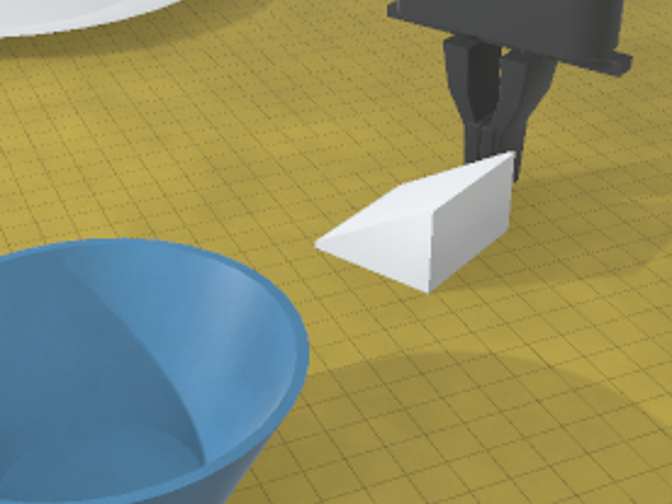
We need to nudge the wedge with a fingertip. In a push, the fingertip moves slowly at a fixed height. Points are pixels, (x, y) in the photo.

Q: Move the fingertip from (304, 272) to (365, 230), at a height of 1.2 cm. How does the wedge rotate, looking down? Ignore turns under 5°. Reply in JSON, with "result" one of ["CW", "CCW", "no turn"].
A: {"result": "CW"}
